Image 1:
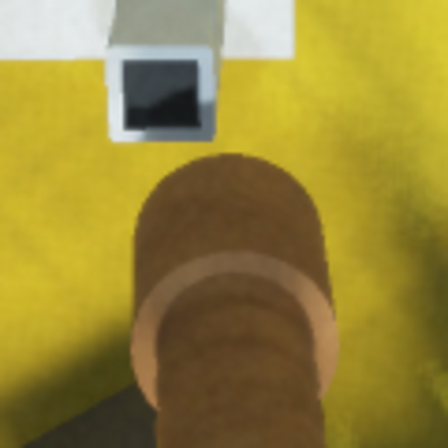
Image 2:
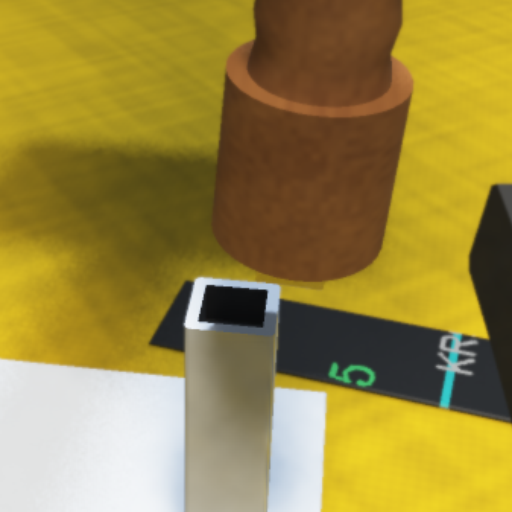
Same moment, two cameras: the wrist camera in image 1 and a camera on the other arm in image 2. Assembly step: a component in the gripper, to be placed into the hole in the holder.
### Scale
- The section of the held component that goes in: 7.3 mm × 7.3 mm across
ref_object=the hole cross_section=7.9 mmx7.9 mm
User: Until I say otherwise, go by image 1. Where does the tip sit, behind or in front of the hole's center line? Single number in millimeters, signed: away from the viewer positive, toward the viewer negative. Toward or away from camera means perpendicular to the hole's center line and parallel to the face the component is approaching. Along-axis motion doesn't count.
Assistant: 7.0

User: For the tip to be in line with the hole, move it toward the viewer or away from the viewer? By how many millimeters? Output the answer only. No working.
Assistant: Toward, 7.0 mm

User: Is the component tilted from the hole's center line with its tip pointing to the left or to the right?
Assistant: Left

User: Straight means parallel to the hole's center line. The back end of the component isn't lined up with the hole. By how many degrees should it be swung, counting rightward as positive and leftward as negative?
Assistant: -4°

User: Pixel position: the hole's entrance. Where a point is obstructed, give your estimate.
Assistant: (160, 94)

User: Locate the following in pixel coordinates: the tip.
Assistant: (226, 218)

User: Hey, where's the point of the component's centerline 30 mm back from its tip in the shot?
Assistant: (237, 389)

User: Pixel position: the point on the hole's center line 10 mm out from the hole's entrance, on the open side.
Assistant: (154, 139)

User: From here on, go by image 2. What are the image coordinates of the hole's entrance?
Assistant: (233, 305)

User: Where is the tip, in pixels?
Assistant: (290, 268)

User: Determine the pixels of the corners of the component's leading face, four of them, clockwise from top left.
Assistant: (260, 245), (325, 254), (322, 291), (255, 282)

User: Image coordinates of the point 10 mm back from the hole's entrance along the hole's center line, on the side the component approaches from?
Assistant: (235, 237)

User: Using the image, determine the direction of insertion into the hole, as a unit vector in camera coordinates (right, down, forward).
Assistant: [0.02, 0.86, 0.51]

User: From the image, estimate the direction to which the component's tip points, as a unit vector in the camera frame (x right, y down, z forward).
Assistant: [-0.04, 0.85, 0.53]

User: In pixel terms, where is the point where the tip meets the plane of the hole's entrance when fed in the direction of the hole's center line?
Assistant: (285, 350)

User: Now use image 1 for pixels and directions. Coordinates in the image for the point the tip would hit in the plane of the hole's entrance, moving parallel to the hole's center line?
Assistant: (230, 163)

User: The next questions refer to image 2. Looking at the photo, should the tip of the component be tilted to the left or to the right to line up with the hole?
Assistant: To the right.

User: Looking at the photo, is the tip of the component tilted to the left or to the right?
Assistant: To the left.
